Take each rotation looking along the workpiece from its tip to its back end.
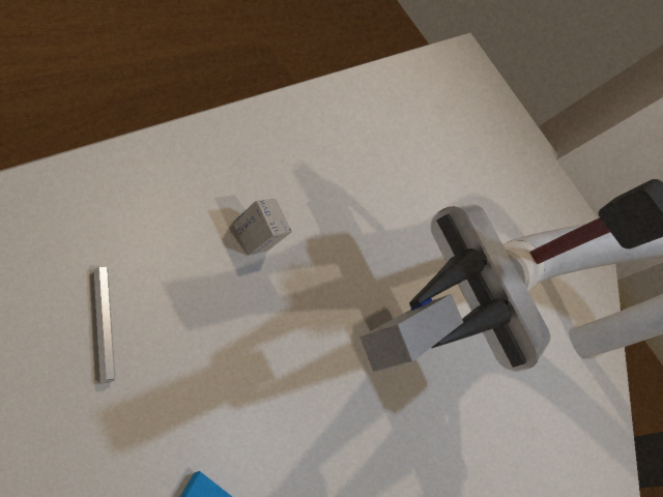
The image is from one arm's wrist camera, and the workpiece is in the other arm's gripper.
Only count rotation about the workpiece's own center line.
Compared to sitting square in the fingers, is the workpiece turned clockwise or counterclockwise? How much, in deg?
clockwise, 5°
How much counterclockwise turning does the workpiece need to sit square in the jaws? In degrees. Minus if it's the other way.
5
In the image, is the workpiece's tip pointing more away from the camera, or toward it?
toward
